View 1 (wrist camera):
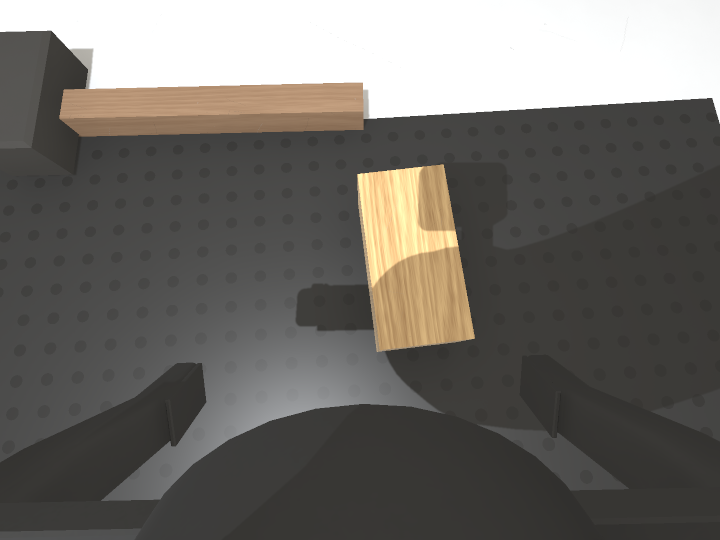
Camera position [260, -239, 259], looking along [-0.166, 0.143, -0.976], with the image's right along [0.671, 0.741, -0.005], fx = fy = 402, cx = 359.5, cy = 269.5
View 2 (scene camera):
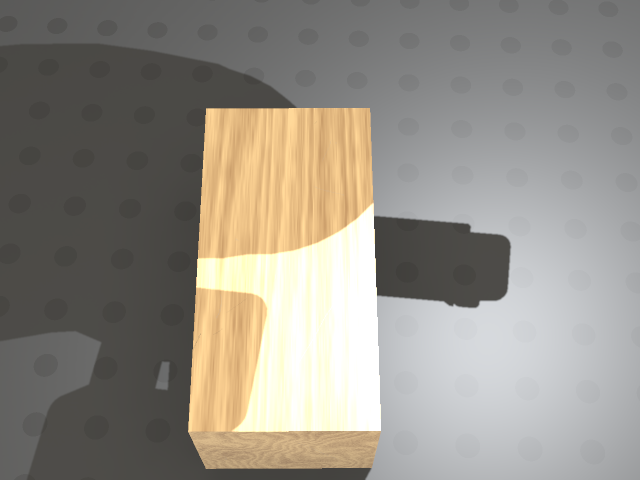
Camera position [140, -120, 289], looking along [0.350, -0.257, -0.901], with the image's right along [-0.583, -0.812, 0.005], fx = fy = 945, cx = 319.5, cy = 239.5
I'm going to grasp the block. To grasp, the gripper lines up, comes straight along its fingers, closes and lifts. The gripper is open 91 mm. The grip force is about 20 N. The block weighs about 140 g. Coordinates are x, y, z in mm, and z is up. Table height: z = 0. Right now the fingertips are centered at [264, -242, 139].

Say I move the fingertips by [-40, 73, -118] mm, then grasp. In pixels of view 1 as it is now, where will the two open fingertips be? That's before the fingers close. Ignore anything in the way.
[332, 239] and [479, 236]

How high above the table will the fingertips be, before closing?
21 mm

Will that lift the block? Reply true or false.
true

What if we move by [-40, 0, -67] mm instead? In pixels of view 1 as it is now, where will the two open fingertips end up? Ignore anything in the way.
[207, 308] and [401, 304]

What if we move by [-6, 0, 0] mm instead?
[191, 366] and [504, 359]

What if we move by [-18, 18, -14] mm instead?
[230, 301] and [501, 295]
